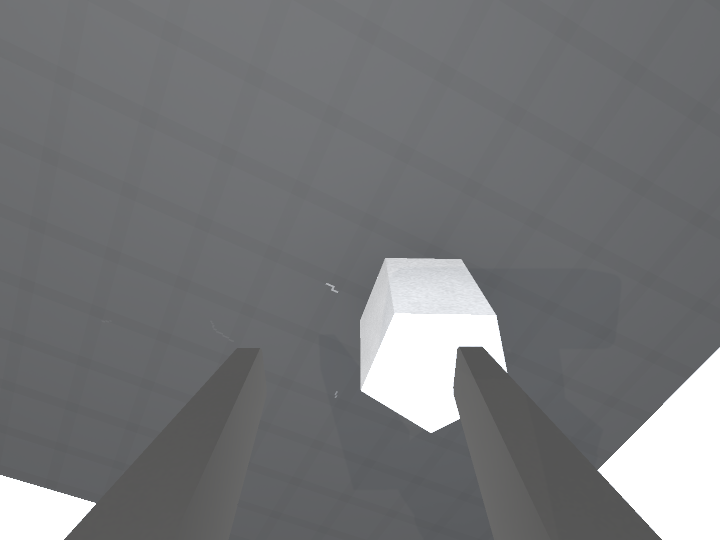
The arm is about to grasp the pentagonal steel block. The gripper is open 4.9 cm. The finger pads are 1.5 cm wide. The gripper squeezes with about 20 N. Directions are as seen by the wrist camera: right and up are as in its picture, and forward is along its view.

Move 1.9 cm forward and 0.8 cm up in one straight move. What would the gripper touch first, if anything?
The pentagonal steel block

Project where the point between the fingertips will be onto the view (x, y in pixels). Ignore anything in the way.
(359, 326)

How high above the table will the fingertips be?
2.7 cm

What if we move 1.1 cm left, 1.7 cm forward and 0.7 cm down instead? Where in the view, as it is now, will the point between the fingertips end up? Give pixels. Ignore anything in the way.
(323, 378)

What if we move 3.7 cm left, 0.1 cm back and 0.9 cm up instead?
(214, 336)

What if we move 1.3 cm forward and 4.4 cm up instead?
(359, 206)

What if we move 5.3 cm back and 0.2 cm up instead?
(359, 451)
